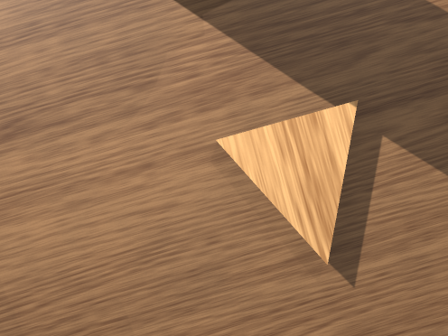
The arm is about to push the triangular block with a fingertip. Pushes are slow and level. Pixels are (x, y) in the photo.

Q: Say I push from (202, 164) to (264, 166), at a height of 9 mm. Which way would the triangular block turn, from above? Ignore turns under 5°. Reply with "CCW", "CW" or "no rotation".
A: CW
